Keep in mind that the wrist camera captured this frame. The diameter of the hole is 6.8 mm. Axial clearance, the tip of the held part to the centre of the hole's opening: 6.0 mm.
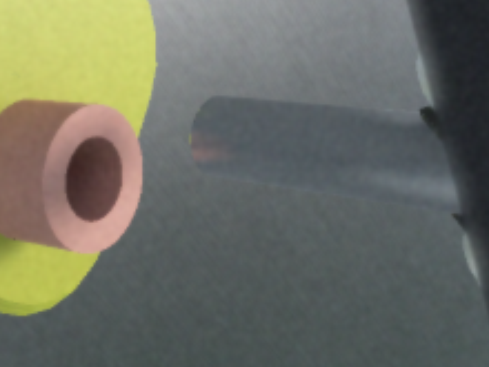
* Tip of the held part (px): [214, 135]
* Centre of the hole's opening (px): [94, 179]
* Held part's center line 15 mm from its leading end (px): [389, 156]
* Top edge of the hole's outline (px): [99, 136]
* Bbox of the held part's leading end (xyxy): [187, 94, 239, 176]
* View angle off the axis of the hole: 49 deg
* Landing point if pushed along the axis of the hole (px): [154, 129]
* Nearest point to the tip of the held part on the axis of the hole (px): [154, 187]
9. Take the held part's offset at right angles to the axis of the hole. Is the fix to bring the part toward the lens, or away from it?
Toward the lens, 6.7 mm.
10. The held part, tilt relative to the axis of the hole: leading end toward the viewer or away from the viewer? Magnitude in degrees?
Away, 2 deg
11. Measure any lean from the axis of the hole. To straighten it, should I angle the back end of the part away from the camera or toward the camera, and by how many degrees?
Away from the camera, 2 degrees
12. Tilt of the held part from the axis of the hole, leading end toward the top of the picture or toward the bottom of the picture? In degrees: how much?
Up, 1 deg
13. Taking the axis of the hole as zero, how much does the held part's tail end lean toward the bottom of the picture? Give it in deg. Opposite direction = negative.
1
